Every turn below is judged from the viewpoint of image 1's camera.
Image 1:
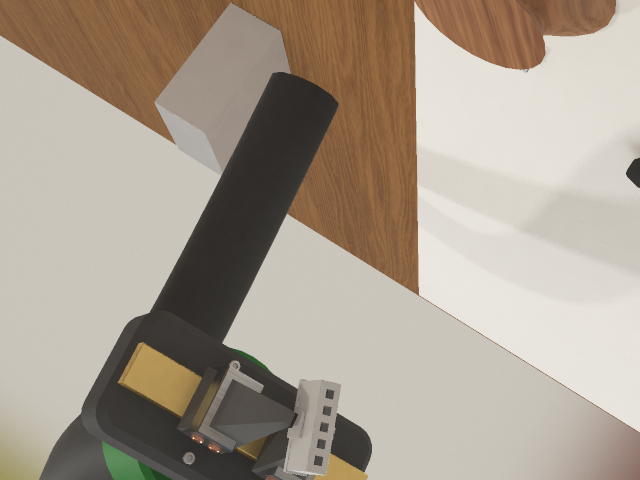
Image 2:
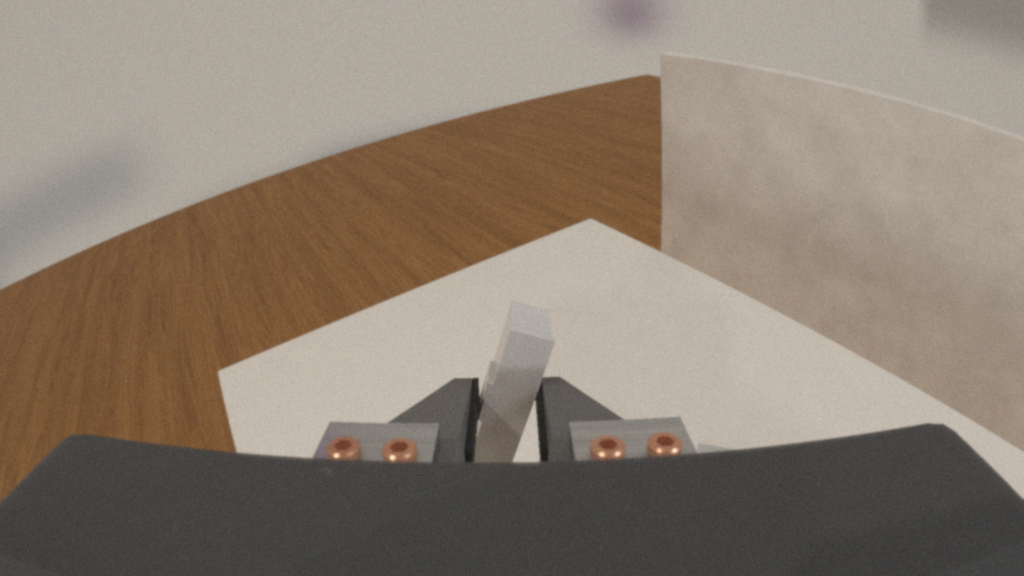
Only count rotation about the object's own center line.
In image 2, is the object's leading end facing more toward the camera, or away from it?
away

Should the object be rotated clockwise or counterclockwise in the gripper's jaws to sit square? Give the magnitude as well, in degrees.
17 deg clockwise
